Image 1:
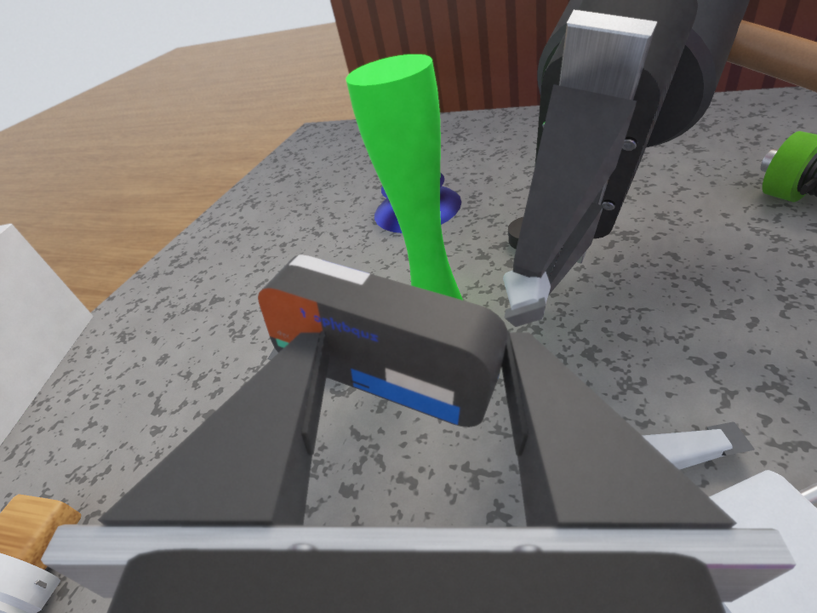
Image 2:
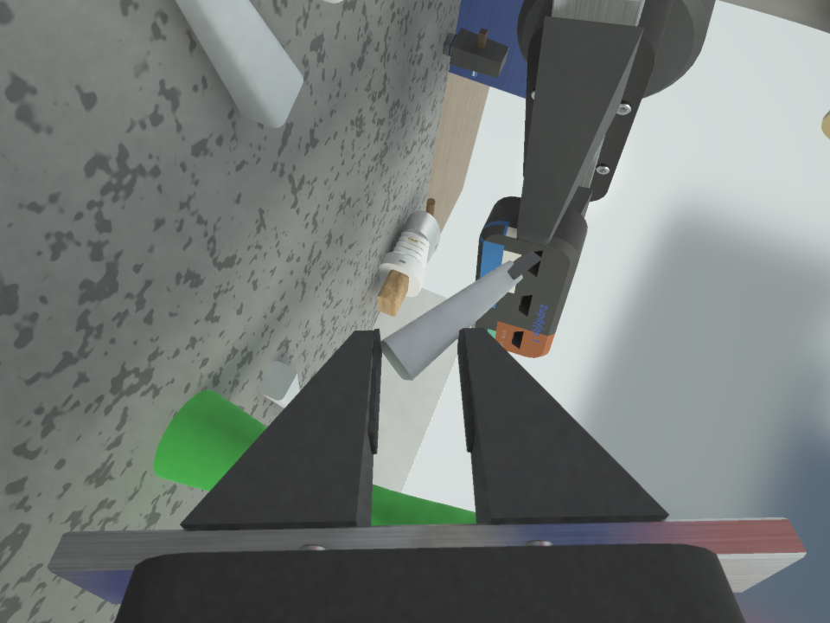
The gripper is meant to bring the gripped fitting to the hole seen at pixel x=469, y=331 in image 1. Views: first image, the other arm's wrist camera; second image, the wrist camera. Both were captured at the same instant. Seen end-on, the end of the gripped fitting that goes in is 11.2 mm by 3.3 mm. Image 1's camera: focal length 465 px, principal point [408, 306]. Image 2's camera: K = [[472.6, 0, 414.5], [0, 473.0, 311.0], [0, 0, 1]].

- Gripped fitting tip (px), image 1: [526, 317]
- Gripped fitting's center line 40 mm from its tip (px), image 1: [526, 286]
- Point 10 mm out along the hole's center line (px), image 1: [480, 306]
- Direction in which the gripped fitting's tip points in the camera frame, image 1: [-0.24, 0.25, -0.94]
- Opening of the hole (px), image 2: [534, 262]
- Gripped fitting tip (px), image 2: [529, 258]
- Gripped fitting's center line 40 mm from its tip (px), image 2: [412, 346]
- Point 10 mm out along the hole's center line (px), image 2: [525, 286]
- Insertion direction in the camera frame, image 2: [0.39, -0.73, 0.56]
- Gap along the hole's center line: 11.1 mm
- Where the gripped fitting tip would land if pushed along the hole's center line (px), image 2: [539, 231]
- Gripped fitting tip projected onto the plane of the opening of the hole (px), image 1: [516, 347]
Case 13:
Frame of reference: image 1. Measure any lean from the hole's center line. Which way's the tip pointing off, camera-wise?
Toward the camera.
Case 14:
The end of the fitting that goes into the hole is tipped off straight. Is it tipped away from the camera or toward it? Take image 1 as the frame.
toward
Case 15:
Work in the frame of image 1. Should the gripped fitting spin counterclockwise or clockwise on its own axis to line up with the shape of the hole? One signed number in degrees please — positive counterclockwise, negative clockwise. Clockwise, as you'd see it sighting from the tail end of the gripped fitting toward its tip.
+31.5
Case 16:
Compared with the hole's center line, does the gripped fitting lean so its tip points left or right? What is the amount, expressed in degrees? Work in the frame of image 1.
Right, 3.2°
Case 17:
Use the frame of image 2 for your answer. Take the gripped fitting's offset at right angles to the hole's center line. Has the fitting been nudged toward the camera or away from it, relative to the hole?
Toward it
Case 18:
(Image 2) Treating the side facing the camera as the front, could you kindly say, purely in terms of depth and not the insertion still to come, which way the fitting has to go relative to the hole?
Toward the back
